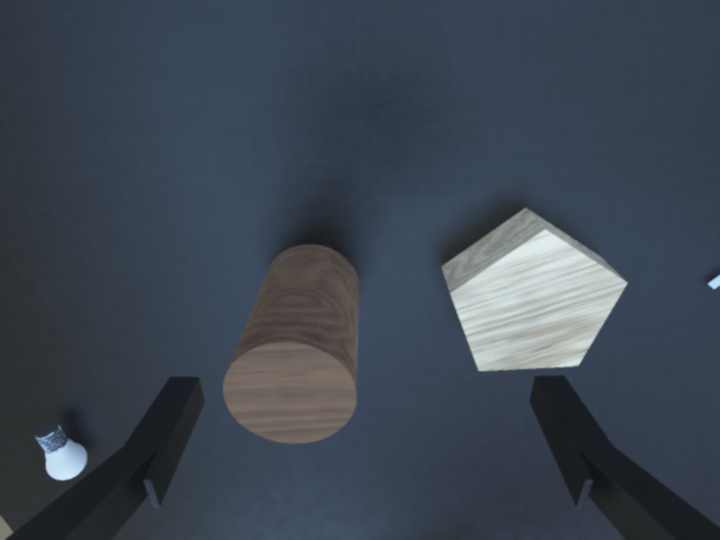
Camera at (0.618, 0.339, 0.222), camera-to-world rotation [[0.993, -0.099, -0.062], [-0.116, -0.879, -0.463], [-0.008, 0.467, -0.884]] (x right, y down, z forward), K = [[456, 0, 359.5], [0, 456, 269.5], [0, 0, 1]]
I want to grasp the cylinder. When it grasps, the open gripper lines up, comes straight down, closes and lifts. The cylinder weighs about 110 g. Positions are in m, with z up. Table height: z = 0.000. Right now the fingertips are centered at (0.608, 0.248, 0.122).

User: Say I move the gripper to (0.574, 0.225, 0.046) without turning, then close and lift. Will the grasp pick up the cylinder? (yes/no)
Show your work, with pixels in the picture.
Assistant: Open fingertips: (196, 317) and (399, 316)
Their height above the table: 0.046 m
Way in: clear.
The fingers overlap it by 0.041 m from their tips.
Width at the pads: 0.050 m
Once gripped, the pads press on it about 10° from head-on.
Weight: about 110 g
Center of mass: (303, 332), 0.010 m horizontally from the middle of where it's gripped
The pads can hold that.
Answer: yes

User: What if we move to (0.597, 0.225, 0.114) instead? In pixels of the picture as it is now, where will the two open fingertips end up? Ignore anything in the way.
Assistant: (197, 429) and (486, 428)

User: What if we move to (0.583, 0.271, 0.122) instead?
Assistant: (88, 331) and (440, 330)

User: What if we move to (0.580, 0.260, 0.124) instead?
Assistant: (88, 369) and (430, 368)

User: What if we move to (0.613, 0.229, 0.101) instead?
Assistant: (250, 387) and (523, 386)
